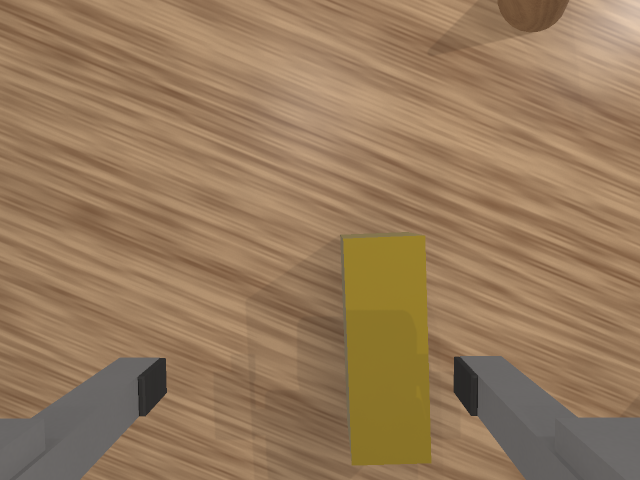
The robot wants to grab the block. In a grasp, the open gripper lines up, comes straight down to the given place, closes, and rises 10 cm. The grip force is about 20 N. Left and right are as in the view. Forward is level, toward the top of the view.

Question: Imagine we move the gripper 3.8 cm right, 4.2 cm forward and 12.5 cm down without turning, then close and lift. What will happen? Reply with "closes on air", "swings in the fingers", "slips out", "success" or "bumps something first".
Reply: success
